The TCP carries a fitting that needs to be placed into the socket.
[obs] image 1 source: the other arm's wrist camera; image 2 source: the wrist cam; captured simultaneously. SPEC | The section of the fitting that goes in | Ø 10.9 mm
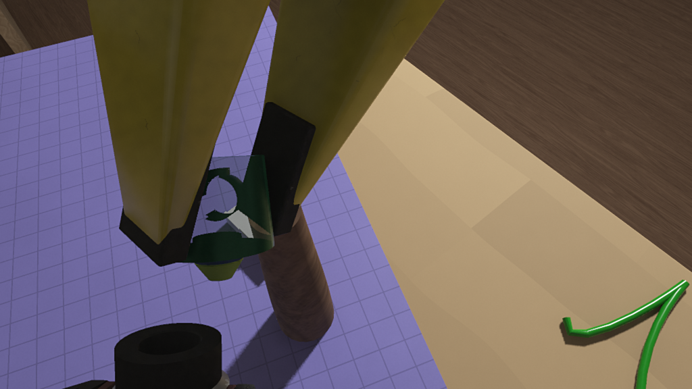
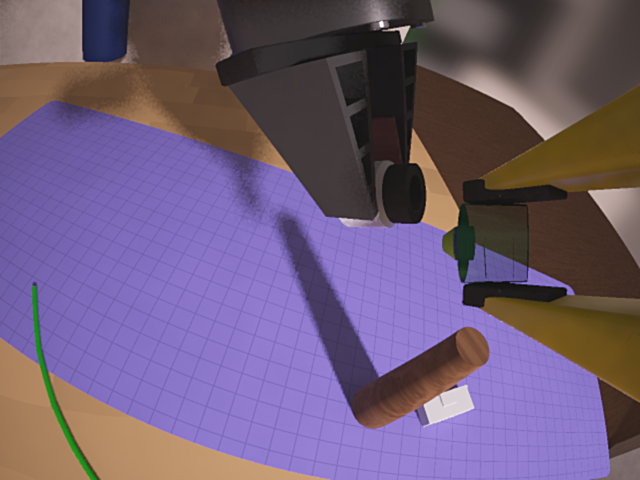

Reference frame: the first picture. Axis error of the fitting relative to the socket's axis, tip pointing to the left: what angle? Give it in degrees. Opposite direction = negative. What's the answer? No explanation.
-4
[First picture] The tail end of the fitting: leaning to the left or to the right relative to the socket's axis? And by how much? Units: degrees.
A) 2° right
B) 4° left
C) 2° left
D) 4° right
B
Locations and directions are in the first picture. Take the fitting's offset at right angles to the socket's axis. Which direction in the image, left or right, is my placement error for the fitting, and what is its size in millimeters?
Right, 11 mm
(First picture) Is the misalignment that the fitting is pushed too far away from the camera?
Yes
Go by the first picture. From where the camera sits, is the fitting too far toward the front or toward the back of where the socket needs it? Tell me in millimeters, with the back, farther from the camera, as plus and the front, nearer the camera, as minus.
+12 mm
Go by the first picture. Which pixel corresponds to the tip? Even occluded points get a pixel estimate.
(220, 278)
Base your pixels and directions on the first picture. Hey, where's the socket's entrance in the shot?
(169, 341)
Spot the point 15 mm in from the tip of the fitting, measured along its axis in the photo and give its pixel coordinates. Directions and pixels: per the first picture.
(215, 213)
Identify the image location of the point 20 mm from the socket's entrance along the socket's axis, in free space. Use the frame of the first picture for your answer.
(167, 242)
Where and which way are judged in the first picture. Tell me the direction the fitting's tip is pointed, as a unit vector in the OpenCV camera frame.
[0.05, 0.99, 0.10]
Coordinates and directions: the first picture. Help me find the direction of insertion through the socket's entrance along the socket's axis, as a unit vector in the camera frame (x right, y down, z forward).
[-0.02, 1.00, 0.10]
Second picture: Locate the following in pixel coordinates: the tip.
(443, 243)
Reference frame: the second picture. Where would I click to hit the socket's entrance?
(416, 193)
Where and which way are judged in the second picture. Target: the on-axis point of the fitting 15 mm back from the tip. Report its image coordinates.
(488, 243)
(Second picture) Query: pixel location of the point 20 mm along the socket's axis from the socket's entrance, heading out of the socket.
(476, 192)
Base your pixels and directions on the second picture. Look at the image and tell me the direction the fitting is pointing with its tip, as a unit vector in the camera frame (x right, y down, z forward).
[-0.83, 0.00, 0.56]
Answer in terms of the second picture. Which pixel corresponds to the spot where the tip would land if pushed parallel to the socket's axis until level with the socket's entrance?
(418, 242)
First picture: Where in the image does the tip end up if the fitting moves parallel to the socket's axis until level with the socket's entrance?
(220, 315)
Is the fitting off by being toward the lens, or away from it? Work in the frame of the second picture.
Away from the lens, 2 mm.
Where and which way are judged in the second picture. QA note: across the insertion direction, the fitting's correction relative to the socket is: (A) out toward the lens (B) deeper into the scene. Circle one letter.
A
